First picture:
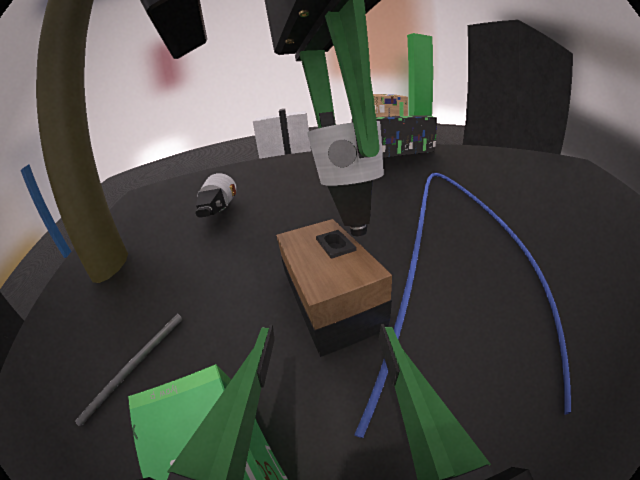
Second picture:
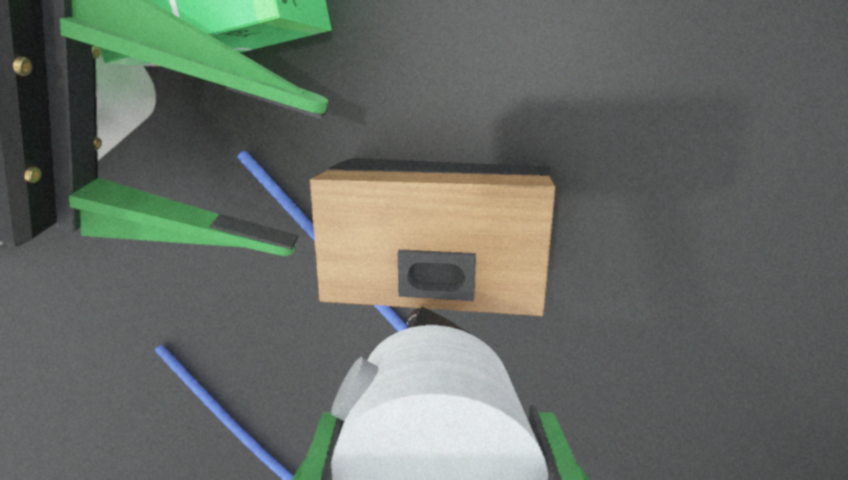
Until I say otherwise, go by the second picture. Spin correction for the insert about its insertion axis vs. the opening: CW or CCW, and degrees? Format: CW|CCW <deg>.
CCW 32
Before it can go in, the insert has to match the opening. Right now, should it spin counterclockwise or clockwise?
counterclockwise
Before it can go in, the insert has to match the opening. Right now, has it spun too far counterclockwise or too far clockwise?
clockwise
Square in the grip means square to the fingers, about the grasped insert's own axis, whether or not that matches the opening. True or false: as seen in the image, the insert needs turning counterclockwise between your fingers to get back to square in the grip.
True
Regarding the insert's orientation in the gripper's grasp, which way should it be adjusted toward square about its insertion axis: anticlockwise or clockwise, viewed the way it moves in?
Anticlockwise
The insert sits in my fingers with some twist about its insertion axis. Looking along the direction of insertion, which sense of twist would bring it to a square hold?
Counterclockwise
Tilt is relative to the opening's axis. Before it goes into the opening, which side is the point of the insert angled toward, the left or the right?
It's angled toward the left.
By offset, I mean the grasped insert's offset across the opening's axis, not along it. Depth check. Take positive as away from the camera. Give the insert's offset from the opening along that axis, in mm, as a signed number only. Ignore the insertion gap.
+16.4
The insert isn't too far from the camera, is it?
Yes, it is.
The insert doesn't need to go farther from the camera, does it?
No, it doesn't.
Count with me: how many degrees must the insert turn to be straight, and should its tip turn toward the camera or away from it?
2 degrees, toward the camera.
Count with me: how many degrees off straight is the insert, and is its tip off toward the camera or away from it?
2 degrees, away from the camera.
